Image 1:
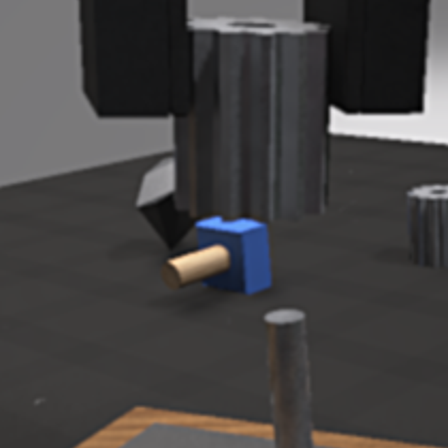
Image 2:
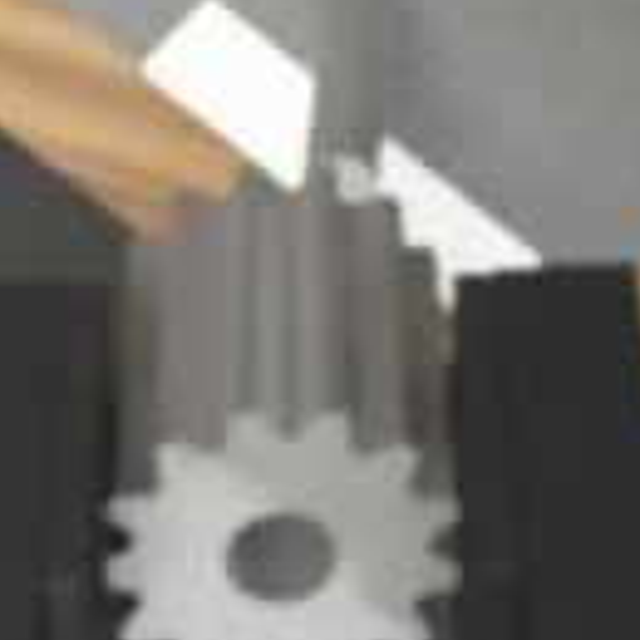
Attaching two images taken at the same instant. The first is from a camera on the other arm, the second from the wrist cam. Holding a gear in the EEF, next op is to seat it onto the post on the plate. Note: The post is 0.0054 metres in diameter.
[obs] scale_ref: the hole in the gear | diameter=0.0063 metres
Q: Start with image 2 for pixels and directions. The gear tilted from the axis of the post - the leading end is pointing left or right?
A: Left

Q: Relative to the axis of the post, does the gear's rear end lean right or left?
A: Right

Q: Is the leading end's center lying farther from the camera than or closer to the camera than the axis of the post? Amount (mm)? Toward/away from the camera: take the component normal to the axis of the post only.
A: 2.1 mm closer

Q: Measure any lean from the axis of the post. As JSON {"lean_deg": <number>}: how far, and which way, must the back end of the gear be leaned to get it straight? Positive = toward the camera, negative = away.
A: {"lean_deg": 2}

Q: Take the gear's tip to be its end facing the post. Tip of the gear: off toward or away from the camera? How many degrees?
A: Toward, 2°

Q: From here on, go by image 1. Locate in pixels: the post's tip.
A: (284, 316)

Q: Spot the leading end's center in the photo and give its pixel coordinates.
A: (251, 204)

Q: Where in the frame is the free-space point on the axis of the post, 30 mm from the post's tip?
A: (267, 89)

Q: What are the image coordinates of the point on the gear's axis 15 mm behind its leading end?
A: (251, 88)

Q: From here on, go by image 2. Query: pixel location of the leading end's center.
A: (279, 296)

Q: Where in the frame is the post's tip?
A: (338, 192)

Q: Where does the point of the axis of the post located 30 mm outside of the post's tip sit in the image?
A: (309, 486)

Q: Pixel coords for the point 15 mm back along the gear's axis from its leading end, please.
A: (280, 462)

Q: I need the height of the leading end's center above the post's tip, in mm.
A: 15.2

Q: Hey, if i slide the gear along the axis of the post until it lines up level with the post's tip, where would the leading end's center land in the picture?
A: (296, 160)

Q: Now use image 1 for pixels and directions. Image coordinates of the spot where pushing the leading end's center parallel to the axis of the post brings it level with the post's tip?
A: (260, 314)
